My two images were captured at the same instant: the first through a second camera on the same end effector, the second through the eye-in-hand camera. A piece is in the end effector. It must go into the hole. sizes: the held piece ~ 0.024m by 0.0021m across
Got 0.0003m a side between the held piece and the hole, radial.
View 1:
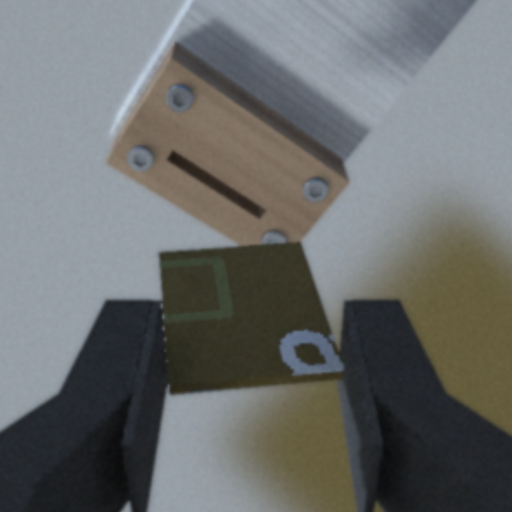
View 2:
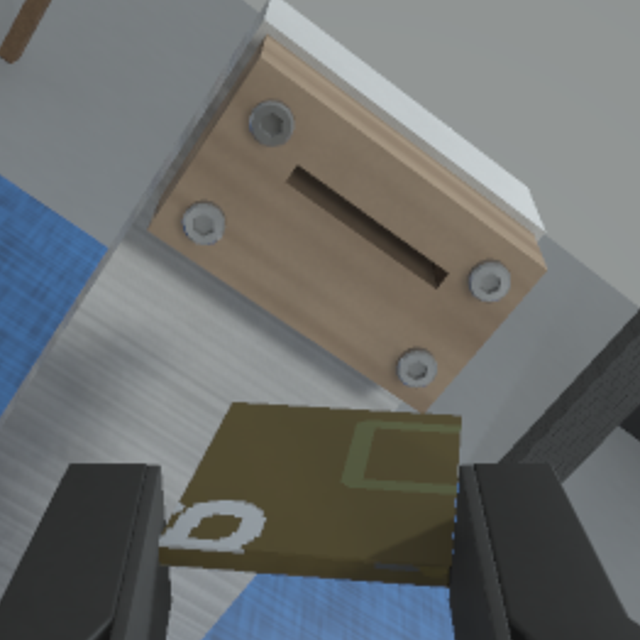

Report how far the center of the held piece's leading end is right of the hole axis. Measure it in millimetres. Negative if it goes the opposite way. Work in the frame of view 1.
2.7

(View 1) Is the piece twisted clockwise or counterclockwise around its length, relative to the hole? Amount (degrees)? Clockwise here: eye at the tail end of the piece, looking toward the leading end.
counterclockwise, 35 degrees

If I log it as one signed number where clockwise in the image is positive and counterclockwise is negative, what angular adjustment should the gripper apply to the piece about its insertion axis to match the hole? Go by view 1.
35°

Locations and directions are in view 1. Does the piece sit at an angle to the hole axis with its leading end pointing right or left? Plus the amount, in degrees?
left, 7 degrees

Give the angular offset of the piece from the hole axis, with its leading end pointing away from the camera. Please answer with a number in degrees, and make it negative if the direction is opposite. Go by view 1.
-5

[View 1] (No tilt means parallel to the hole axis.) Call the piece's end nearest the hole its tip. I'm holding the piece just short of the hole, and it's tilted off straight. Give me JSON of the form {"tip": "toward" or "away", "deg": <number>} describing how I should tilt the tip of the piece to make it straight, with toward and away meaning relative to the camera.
{"tip": "away", "deg": 5}

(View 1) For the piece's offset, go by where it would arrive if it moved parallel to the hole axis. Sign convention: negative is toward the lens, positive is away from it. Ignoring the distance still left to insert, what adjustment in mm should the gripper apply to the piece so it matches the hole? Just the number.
6.2

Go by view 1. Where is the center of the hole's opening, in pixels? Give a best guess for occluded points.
(217, 185)

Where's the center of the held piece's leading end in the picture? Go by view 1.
(230, 251)

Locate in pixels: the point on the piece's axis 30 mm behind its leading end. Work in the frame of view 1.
(255, 373)

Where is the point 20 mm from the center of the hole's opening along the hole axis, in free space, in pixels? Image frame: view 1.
(216, 227)

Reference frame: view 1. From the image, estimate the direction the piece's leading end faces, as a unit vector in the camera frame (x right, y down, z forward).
[-0.14, -0.65, 0.75]

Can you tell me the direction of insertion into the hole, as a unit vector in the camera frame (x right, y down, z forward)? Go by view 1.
[-0.02, -0.57, 0.82]

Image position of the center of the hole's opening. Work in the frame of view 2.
(368, 228)

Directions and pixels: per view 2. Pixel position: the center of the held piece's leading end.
(345, 417)

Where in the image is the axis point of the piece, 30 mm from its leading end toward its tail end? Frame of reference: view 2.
(304, 554)

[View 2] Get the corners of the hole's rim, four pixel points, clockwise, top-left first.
(297, 164), (449, 273), (436, 289), (285, 182)

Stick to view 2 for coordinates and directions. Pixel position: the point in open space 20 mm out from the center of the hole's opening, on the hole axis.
(371, 286)

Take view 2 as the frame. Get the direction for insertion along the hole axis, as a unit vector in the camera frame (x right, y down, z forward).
[0.02, -0.54, 0.84]

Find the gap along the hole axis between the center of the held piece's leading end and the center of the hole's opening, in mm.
40.9 mm

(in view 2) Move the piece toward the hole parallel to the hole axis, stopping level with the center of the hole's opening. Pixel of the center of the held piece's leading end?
(345, 272)

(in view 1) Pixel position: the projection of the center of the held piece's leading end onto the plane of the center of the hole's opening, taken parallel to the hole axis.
(230, 159)
